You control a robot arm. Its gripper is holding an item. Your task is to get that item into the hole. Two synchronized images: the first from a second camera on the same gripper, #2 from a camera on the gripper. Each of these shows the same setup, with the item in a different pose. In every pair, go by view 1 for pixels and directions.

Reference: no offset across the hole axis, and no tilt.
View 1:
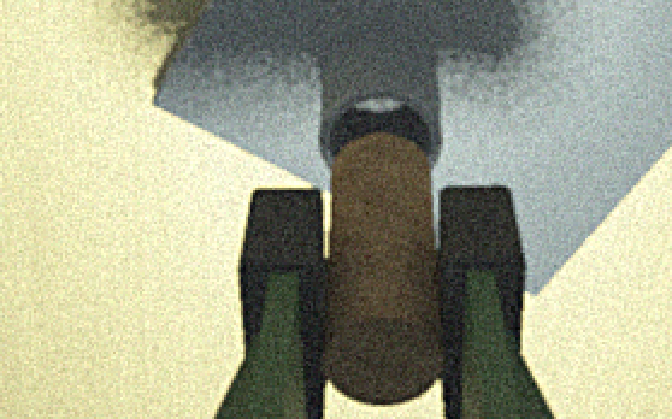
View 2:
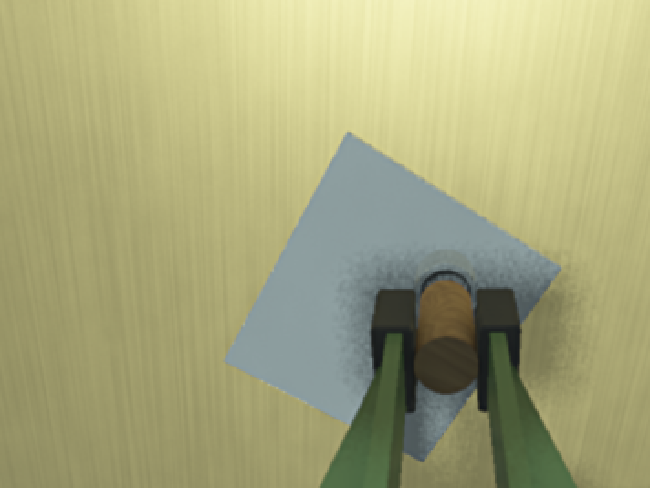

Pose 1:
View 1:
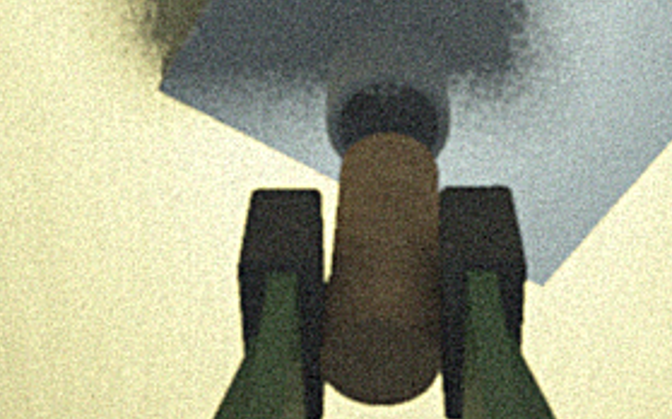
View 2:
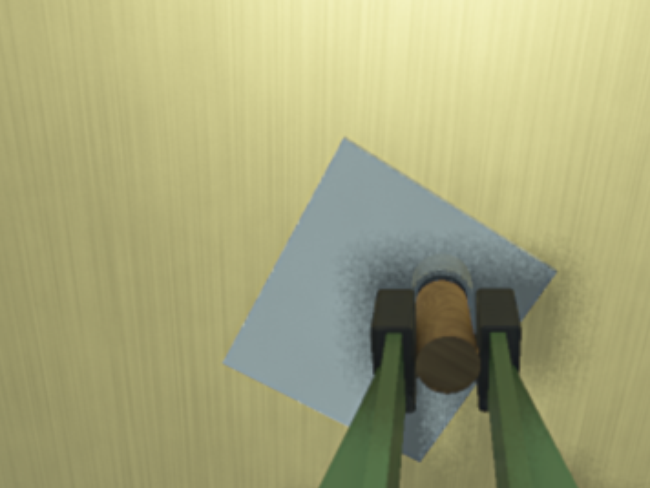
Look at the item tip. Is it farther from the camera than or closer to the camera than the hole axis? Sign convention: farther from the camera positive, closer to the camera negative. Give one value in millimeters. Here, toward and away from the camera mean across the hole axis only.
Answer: 2
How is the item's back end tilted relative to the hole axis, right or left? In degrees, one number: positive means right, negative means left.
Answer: -2
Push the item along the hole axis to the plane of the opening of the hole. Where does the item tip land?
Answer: (388, 139)

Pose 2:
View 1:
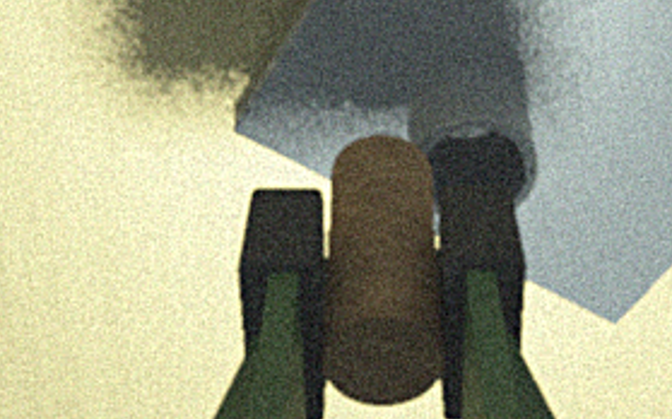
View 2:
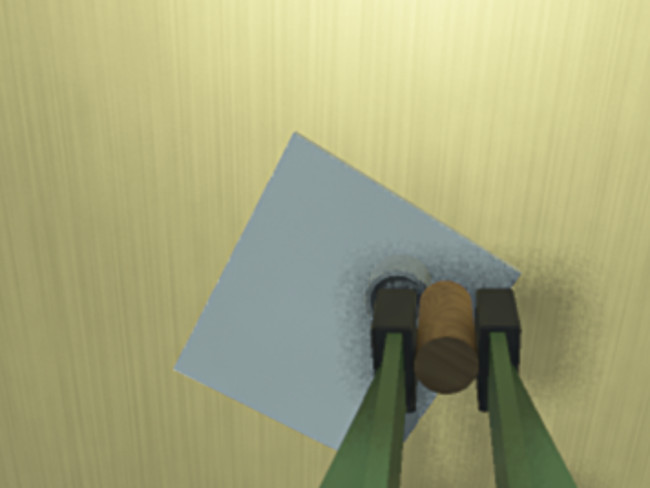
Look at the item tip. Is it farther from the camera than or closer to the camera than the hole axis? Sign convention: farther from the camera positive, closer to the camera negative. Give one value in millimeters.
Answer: -1
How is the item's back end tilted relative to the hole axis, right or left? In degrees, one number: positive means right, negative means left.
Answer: 0
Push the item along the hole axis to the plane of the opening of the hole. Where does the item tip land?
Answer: (381, 170)

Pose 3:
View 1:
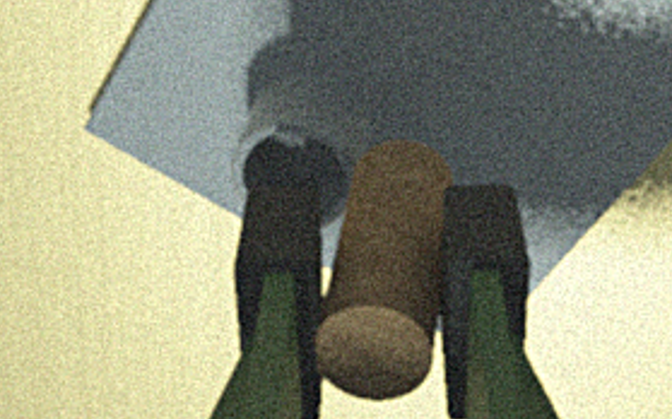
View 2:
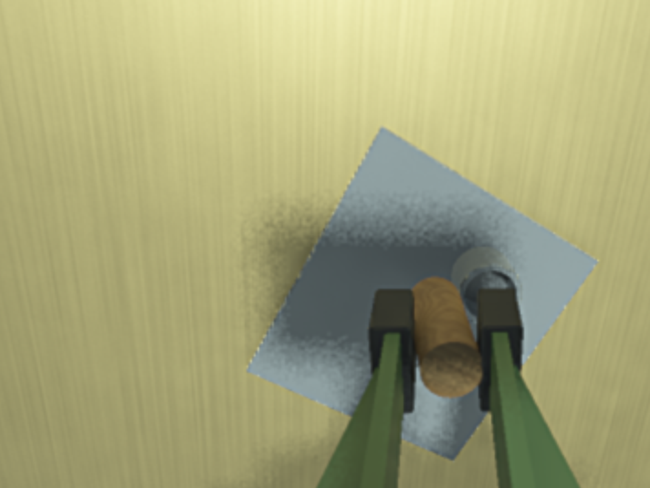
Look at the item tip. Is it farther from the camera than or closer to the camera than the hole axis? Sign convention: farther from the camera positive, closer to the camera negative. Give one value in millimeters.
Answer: -4
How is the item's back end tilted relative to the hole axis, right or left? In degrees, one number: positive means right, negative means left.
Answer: 0
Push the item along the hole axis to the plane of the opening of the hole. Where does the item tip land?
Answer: (403, 181)

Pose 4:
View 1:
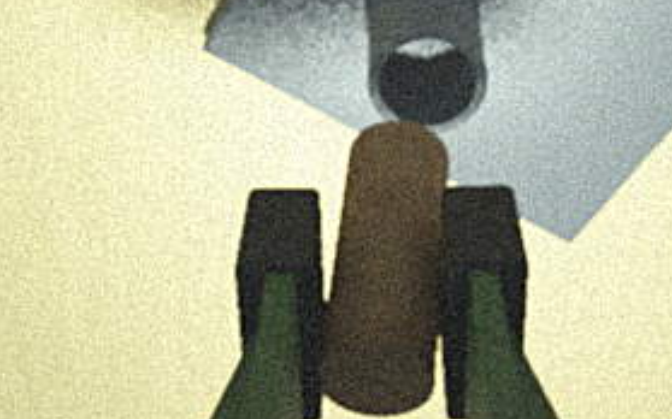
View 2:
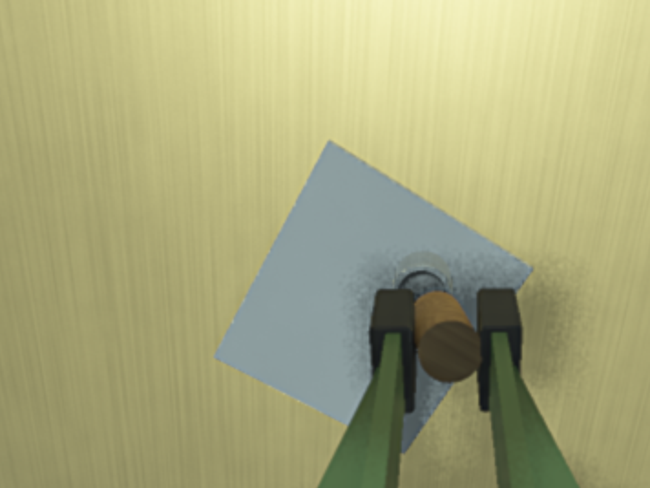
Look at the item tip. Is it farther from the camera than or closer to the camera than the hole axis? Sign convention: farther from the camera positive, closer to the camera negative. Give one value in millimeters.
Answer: 0
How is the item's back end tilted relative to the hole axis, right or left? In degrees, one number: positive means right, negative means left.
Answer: -6
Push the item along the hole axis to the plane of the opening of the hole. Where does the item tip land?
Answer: (396, 86)
